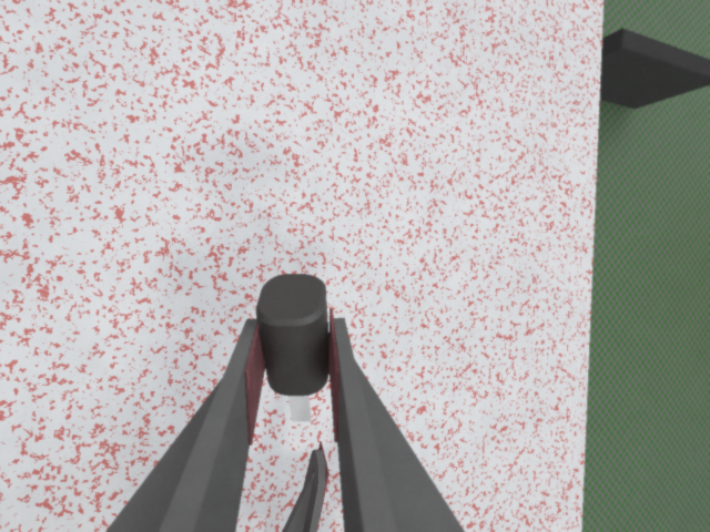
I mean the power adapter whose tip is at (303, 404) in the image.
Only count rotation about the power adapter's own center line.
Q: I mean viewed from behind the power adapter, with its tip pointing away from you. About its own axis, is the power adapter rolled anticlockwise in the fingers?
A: no
